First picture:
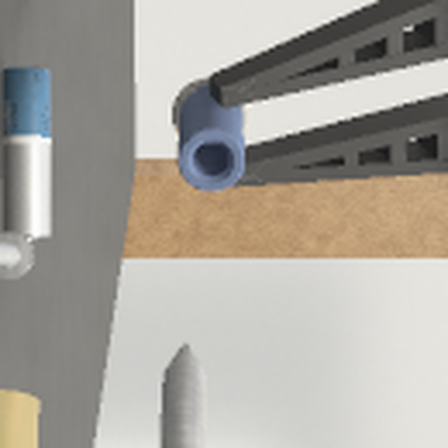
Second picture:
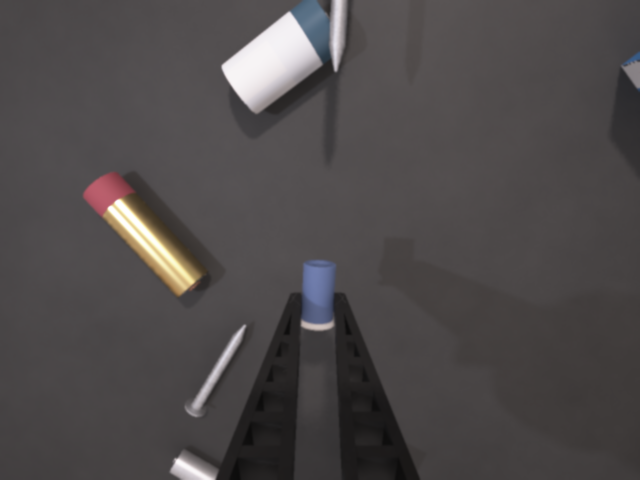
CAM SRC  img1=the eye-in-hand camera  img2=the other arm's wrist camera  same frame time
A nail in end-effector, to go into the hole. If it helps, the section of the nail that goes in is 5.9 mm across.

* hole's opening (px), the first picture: (211, 161)
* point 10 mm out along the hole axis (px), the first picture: (211, 183)
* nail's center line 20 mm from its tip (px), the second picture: (339, 11)
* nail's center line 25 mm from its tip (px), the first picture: (182, 444)
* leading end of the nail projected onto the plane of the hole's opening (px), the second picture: (325, 261)
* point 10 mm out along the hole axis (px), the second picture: (321, 238)
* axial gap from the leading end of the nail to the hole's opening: 70.6 mm
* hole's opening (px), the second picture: (319, 263)
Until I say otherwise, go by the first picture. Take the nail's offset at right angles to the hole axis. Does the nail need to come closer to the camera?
No.
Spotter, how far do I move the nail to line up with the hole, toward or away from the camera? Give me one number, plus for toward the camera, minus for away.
-1.7 mm
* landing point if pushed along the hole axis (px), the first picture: (190, 152)
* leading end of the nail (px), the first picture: (185, 345)
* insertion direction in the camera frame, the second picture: [-0.05, 0.98, 0.20]
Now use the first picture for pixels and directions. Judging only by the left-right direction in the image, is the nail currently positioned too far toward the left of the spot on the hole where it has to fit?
Yes
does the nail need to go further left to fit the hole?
no
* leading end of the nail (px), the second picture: (335, 71)
